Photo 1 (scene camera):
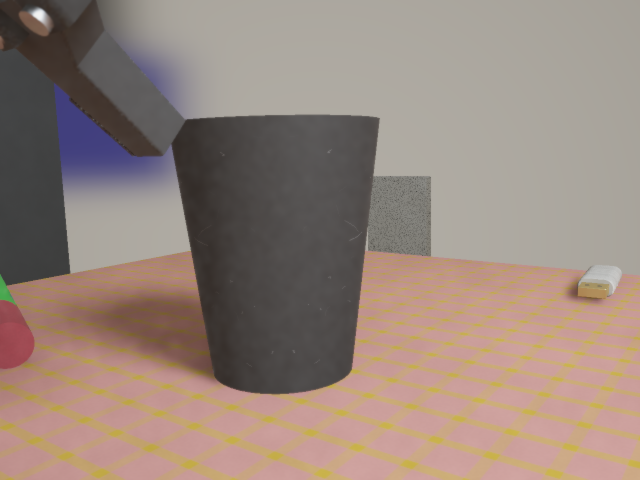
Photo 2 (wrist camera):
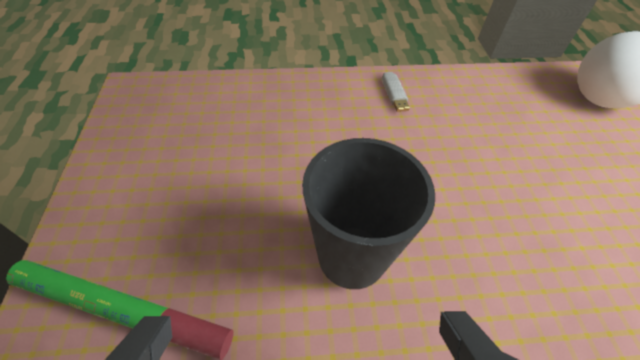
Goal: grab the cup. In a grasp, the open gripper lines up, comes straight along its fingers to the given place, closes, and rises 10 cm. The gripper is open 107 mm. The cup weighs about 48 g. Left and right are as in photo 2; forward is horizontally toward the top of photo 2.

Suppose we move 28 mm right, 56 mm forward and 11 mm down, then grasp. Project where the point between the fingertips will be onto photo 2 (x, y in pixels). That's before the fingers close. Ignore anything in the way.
[363, 219]

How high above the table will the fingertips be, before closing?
63 mm

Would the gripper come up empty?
No.

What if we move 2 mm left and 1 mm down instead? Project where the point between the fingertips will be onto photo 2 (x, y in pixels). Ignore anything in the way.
[302, 324]

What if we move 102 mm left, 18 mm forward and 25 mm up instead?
[30, 252]

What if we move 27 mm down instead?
[307, 340]

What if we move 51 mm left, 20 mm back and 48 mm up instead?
[106, 349]
